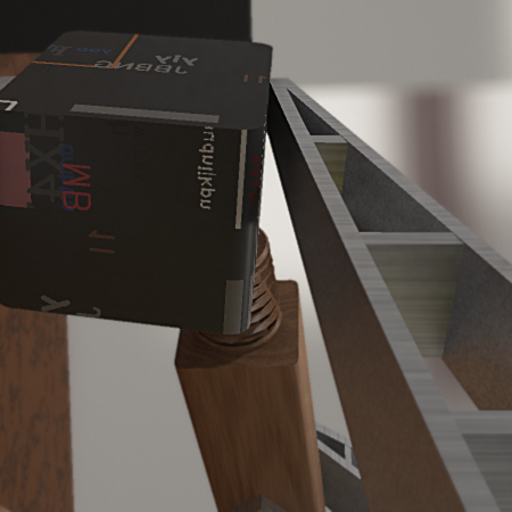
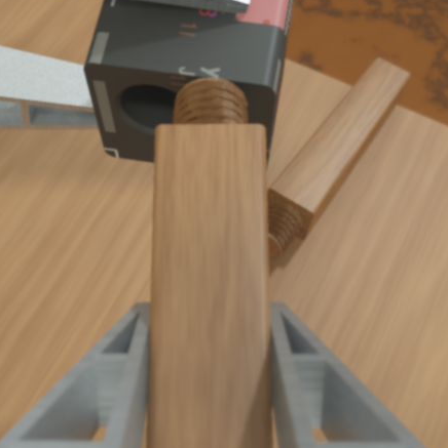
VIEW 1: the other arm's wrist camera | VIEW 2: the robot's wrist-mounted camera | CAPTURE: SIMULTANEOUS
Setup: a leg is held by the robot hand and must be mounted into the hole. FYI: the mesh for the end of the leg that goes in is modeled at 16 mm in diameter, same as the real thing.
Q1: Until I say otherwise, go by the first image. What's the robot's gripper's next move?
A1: Swing the leg's rear end 12° left and 9° toward the camera, pivoting on its tip. Move the leg 10 mm left and 12 mm toward the camera. Then push it straight in.
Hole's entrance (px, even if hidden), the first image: (161, 267)
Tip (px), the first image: (223, 245)
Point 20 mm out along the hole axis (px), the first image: (158, 375)
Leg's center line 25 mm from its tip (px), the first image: (244, 353)
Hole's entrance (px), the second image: (155, 111)
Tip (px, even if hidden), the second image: (210, 104)
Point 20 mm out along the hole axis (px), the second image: (137, 186)
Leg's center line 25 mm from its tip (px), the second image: (210, 192)
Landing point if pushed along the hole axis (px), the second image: (212, 95)
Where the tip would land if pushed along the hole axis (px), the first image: (223, 232)
